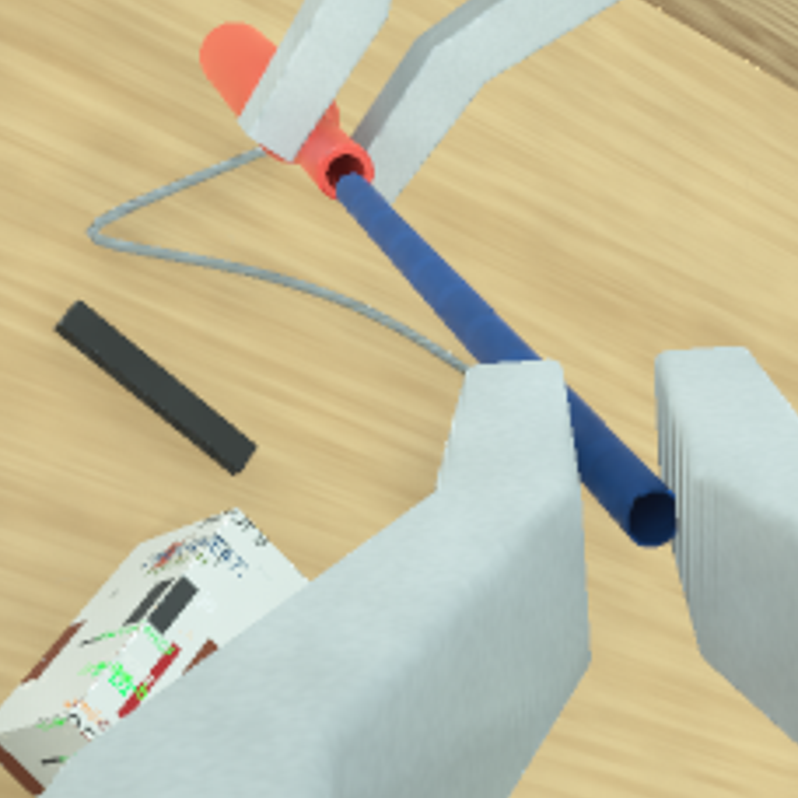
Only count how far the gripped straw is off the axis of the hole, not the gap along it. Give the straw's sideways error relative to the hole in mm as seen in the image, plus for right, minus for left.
-1.2 mm
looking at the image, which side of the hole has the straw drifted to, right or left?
left
